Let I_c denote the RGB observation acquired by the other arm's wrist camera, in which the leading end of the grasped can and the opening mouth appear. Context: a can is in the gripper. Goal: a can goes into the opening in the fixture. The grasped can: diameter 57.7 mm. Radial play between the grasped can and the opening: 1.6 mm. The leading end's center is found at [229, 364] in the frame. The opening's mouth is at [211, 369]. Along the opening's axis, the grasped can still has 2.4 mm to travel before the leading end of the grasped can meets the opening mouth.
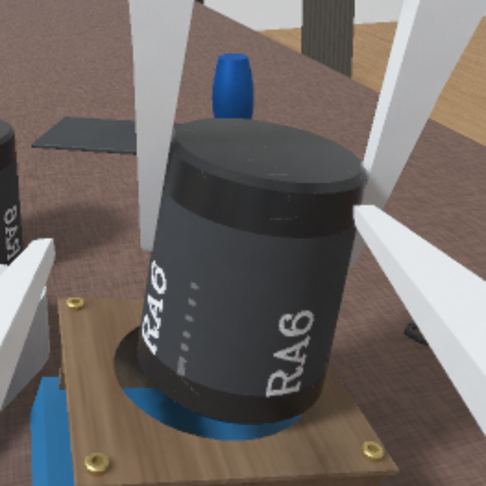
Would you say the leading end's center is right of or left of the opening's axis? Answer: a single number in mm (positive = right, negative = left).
5
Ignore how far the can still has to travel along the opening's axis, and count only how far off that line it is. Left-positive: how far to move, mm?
5 mm
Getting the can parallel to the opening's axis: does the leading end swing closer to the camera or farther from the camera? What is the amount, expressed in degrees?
0°
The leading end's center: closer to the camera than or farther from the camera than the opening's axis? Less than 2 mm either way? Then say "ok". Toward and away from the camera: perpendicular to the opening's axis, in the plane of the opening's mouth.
ok
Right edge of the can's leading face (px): [315, 383]
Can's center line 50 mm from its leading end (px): [255, 214]
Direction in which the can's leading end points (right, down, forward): [-0.14, 0.97, 0.21]
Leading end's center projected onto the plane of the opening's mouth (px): [227, 370]
